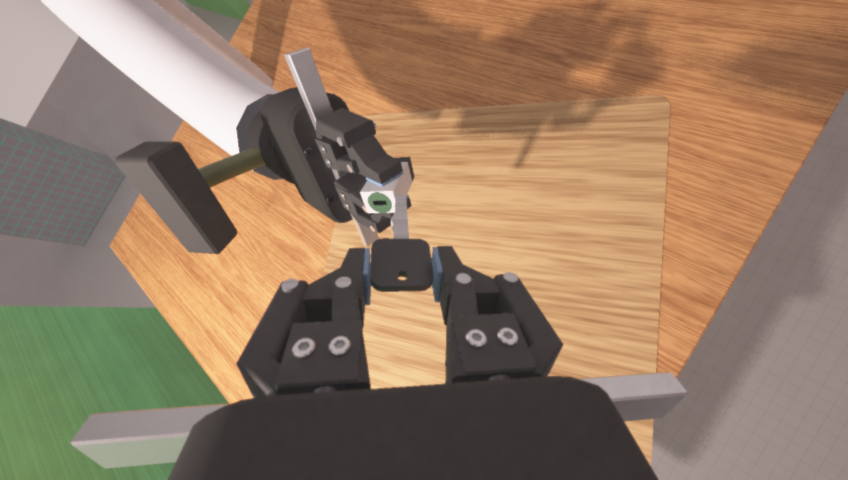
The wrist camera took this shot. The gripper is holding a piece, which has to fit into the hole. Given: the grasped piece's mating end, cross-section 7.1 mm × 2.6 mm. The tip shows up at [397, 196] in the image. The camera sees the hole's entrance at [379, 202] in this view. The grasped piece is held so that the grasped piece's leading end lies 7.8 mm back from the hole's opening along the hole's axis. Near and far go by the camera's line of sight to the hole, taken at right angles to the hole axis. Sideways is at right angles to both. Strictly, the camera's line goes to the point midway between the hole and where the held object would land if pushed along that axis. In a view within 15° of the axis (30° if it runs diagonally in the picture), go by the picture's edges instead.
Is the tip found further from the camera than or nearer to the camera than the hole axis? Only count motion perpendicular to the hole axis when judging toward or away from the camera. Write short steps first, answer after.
Tip at [397, 196], hole at [379, 202]
Gap along the axis ≈ 7.8 mm
Pushed straight in, it lands at [402, 186]
Its miss has a component of 24.5 px nearer to the camera
Scale that way ≈ 1.57 px/mm
Offset = 24.5 / 1.57 = 15.6 mm
=> nearer
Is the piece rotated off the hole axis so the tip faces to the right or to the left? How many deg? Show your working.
Tip at [397, 196]
50 mm back along its center line: [402, 287]
If it were straight, that would be at [359, 278]
The difference has a component of 41.9 px to the right
At about 2.85 px/mm, that's 41.9 / 2.85 = 14.7 mm
Its tail end leans asin(14.7 / 50) = 17° that way, so its tip points to the left
=> 17 deg left
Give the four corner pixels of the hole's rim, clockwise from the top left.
[372, 200], [385, 200], [387, 205], [373, 205]
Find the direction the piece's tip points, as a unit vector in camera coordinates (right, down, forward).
[-0.09, -0.74, 0.67]
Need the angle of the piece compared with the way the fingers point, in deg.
12
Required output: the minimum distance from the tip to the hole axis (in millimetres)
16.9
